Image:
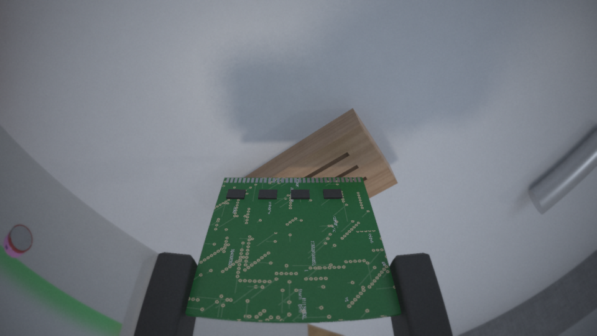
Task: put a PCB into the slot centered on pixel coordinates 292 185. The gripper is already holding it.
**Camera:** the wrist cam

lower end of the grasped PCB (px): (293, 178)
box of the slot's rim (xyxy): [245, 152, 348, 212]
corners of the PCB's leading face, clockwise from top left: (227, 177), (359, 176), (359, 179), (227, 180)
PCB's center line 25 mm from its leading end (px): (293, 216)
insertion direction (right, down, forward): [-0.02, -0.61, 0.79]
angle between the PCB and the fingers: 5 degrees
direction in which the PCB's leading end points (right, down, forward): [-0.01, -0.57, 0.82]
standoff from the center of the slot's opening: 7.2 mm
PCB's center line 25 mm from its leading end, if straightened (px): (294, 219)
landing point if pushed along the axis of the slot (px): (293, 169)
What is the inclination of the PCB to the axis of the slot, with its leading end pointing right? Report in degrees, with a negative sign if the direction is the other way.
1
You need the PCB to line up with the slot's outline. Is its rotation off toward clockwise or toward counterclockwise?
It's off toward clockwise.
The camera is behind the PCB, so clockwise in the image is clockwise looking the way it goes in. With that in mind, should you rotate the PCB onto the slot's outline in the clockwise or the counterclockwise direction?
Rotate it in the counterclockwise direction.
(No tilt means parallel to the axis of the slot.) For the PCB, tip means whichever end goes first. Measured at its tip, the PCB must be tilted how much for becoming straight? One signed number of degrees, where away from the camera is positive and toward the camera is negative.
-3°
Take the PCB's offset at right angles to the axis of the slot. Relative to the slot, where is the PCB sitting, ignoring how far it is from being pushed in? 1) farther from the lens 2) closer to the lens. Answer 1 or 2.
2
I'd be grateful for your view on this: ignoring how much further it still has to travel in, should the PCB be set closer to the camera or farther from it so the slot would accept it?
farther
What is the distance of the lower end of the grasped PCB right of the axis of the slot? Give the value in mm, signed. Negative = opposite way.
0.2
